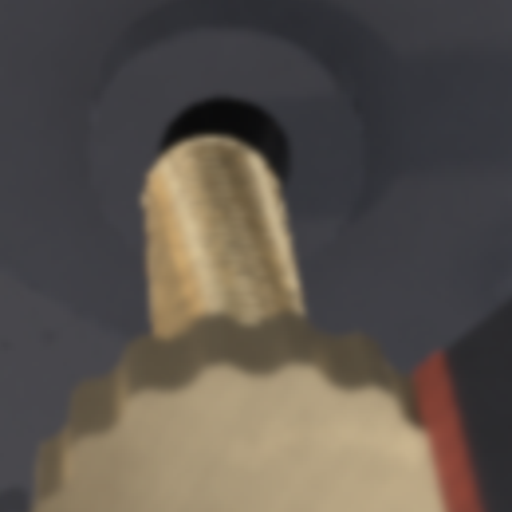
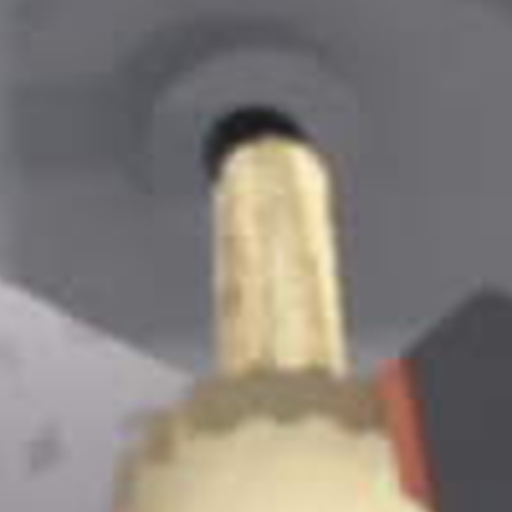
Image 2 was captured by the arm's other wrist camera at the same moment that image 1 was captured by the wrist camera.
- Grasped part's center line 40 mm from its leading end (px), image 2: [281, 432]
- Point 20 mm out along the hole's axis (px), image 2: [269, 244]
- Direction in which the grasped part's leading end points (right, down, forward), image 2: [0.14, -0.33, 0.93]
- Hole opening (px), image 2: [255, 152]
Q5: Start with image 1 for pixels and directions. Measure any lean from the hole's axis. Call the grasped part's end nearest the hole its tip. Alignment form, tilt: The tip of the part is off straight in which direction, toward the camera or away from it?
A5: The tip is off straight by 3° away from the camera.
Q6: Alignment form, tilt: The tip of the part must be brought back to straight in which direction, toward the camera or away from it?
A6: The tip must be brought back 3° toward the camera.
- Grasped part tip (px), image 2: [271, 185]
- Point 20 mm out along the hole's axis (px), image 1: [226, 268]
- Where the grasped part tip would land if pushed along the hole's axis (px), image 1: [211, 158]
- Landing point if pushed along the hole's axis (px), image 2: [265, 152]
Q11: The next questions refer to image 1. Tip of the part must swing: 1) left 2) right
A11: 2
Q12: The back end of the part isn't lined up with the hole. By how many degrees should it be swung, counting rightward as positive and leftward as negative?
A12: -3°
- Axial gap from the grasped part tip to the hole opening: 7.7 mm
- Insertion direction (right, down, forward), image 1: [0.15, -0.23, 0.96]
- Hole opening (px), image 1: [224, 159]
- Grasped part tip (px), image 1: [211, 197]
